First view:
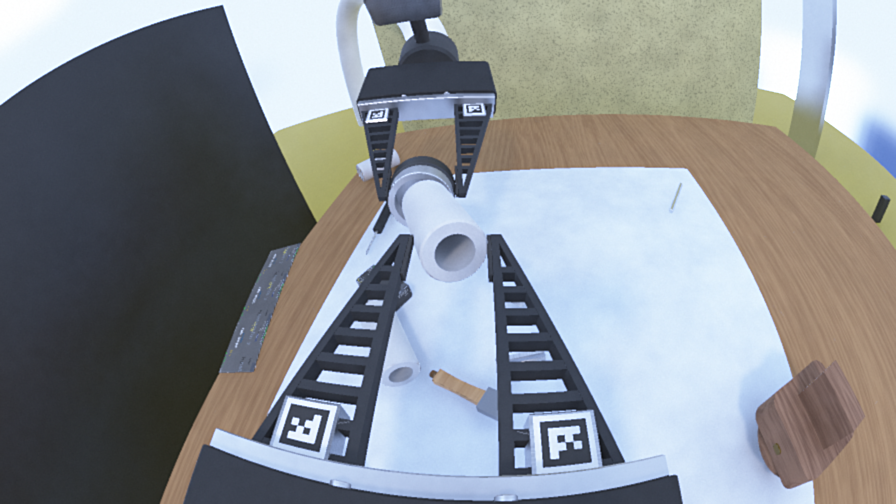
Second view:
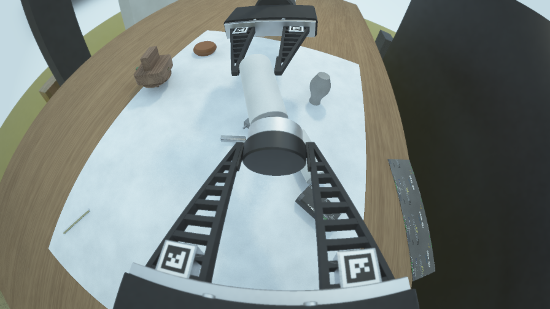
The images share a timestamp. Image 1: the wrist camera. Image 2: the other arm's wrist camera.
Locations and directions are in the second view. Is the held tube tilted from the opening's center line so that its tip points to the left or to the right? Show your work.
Tip at [269, 122]
50 mm back along its center line: [256, 72]
If it were straight, that would be at [272, 77]
The difference has a component of 15.2 px to the left
At about 1.17 px/mm, that's 15.2 / 1.17 = 13.0 mm
Its rear end leans asin(13.0 / 50) = 15° that way, so its tip points to the right
Final answer: right
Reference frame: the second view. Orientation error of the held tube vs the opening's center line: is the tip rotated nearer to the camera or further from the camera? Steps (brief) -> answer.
Tip at [269, 122]
50 mm back along its center line: [256, 72]
If it were straight, that would be at [272, 77]
The difference has a component of 5.5 px nearer to the camera
At about 0.88 px/mm, that's 5.5 / 0.88 = 6.2 mm
Its rear end leans asin(6.2 / 50) = 7° that way, so its tip points further from the camera
Final answer: further
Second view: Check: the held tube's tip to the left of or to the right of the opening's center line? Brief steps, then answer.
Tip at [269, 122], opening at [275, 133]
Gap along the axis ≈ 7.7 mm
Pushed straight in, it lands at [268, 131]
Its miss has a component of 6.6 px to the left
Scale that way ≈ 1.44 px/mm
Offset = 6.6 / 1.44 = 4.6 mm
Final answer: left
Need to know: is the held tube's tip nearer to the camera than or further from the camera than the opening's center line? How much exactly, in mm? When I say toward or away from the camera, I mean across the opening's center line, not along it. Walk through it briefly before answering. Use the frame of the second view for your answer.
The second view: tip at [269, 122], opening at [275, 133]
The first view: tip at [426, 204], opening at [420, 202]
Let g be the gap along the axis, d the offset away from the second view's camera, and s the offset to the right in the second view
s ≈ -4.6 mm
In the second view it looks 7.9 mm out along the axis: 0.83 g - 0.56 d - 0.01 s = 7.9
In the first view it looks 0.3 mm out along the axis: 0.48 g + 0.84 d + 0.27 s = 0.3
Solving: g = 7.7 mm, d = -2.6 mm
Final answer: nearer, 2.6 mm
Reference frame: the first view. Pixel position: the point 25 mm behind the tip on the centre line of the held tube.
[436, 220]
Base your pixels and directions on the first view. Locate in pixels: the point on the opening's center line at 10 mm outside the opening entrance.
[419, 211]
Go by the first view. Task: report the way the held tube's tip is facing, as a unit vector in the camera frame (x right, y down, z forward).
[-0.24, -0.45, 0.86]
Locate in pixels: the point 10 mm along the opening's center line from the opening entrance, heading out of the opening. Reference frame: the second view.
[275, 122]
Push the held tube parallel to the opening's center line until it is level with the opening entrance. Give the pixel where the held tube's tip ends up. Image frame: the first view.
[427, 198]
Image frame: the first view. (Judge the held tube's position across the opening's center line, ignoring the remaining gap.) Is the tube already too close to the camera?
Yes
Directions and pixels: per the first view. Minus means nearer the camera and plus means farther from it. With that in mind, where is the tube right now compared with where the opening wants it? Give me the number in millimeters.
-3.8 mm
